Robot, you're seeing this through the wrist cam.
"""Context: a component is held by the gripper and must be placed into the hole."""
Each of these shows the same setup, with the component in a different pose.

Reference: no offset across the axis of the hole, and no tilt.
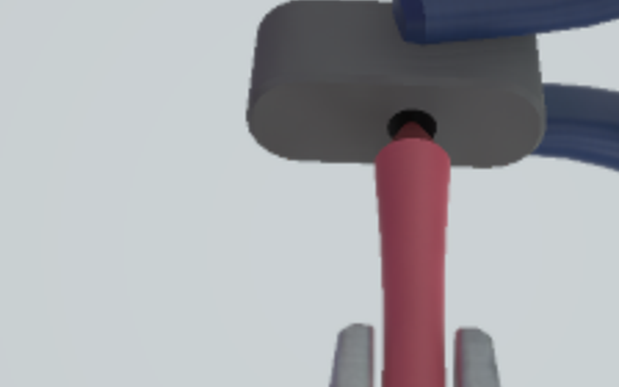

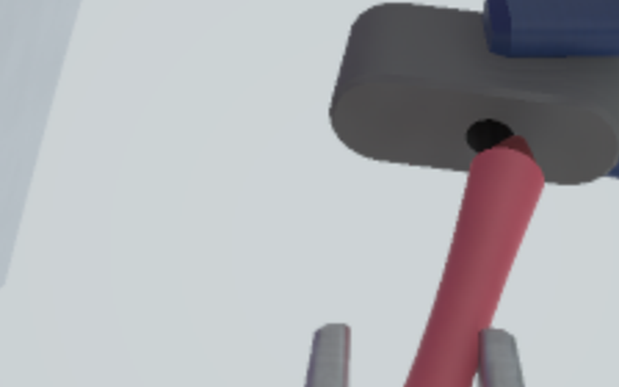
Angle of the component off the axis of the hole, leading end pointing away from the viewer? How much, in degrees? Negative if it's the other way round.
0

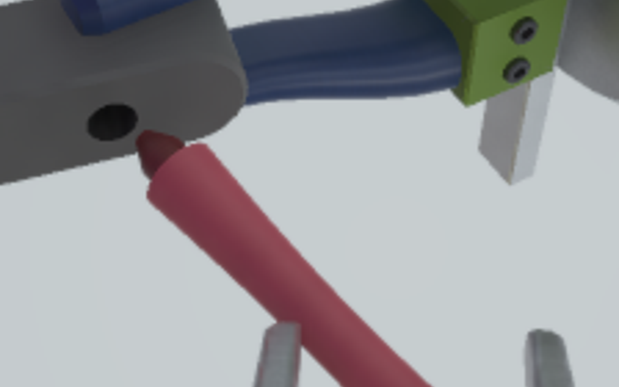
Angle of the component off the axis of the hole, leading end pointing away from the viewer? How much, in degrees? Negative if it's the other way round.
-10

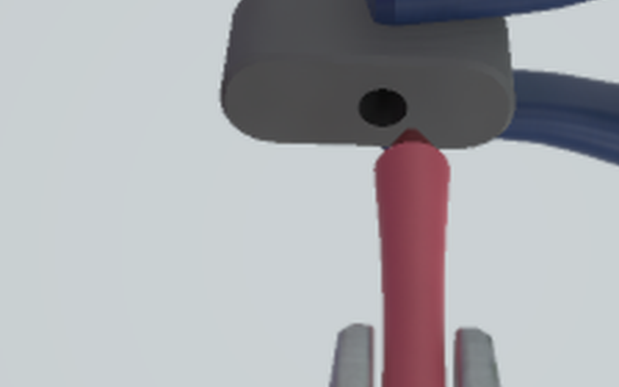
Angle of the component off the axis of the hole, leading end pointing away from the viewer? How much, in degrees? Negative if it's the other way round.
0

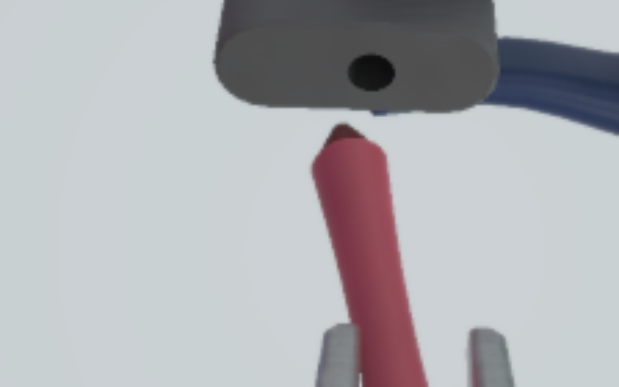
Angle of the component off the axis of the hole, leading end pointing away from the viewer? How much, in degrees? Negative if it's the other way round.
0

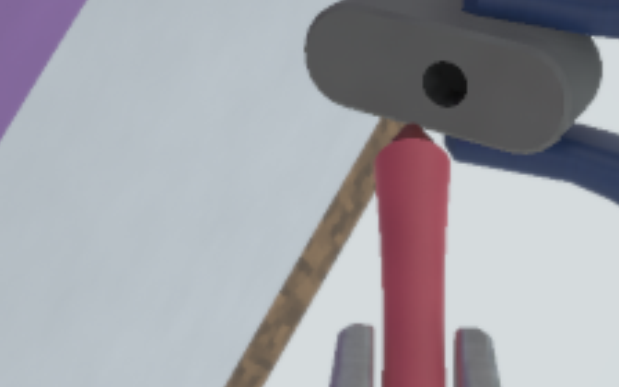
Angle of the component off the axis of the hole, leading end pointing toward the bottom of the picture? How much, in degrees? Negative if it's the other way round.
-22

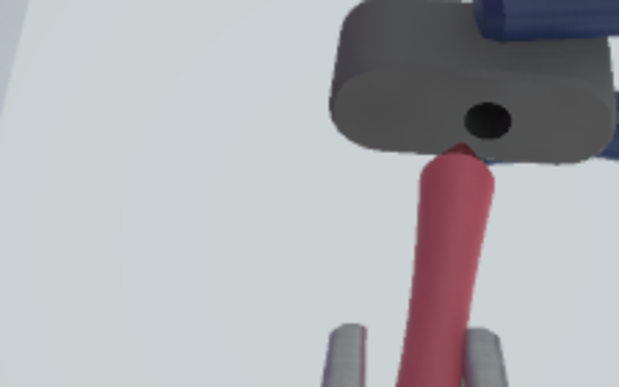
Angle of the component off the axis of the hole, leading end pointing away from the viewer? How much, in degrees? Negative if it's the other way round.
3

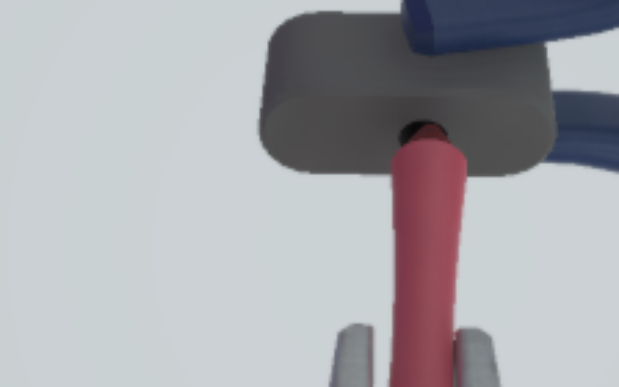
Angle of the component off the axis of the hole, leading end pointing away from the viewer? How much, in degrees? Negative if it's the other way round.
0
